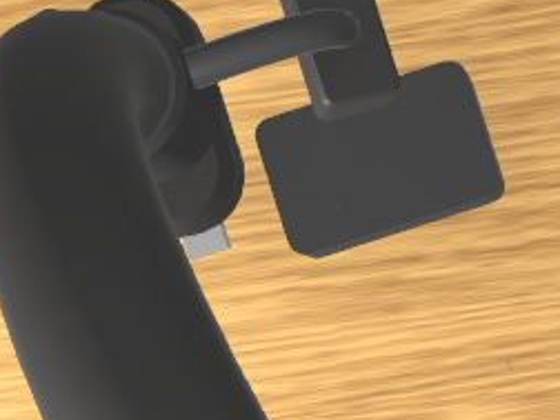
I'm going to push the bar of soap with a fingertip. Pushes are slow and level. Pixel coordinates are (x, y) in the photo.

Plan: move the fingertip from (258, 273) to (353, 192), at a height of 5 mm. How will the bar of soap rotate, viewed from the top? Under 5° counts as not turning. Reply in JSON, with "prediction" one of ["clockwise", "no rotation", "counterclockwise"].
{"prediction": "no rotation"}
